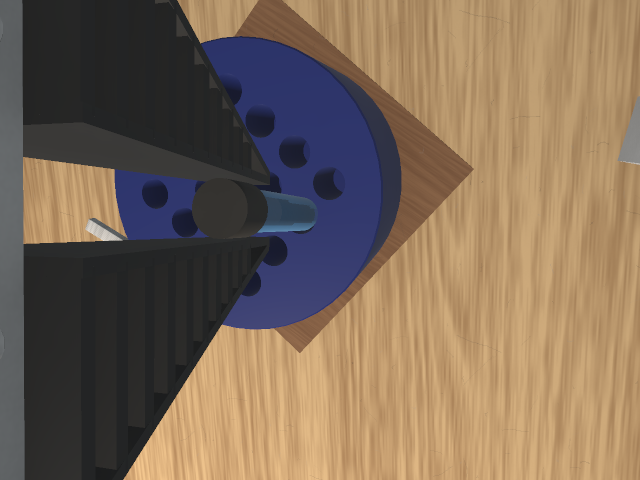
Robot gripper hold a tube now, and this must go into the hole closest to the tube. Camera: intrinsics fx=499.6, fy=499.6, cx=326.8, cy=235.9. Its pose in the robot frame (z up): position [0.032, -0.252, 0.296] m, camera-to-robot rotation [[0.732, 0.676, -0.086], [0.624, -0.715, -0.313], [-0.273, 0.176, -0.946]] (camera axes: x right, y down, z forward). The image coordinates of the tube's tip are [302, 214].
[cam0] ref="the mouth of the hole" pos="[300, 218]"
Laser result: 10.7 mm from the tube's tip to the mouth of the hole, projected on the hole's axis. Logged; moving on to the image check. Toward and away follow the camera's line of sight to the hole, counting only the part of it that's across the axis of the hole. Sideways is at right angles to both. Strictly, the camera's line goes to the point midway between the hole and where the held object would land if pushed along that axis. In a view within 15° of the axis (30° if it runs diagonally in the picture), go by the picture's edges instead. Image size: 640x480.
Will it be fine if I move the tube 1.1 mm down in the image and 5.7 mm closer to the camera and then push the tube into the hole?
No. That move goes the wrong way. Swing the tube's tail end 8° down in the image and 5° farther from the camera, pivoting on its tip. Move the tube 1.1 mm down in the image and 5.7 mm farther from the camera. Then push it straight in.
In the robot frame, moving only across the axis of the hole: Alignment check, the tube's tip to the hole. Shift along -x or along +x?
-x
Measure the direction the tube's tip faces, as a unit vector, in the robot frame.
[0.09, -0.13, -0.99]
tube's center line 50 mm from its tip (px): [252, 210]
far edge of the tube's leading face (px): [289, 219]
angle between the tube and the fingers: 0°
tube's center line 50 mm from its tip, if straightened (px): [249, 236]
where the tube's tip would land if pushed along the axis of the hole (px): [310, 210]
